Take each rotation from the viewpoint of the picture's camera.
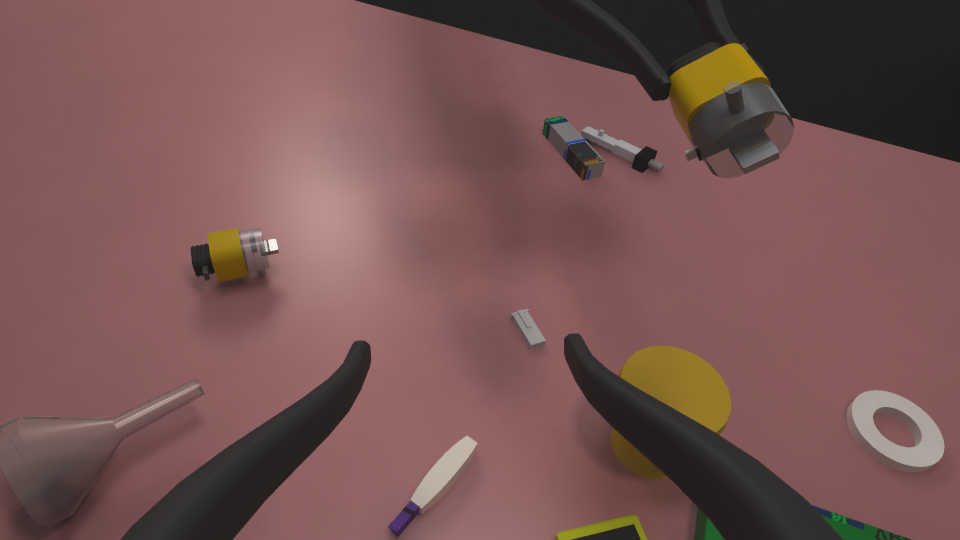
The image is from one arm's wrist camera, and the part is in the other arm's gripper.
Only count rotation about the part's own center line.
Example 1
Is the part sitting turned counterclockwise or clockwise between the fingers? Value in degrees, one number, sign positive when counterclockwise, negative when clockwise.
+31
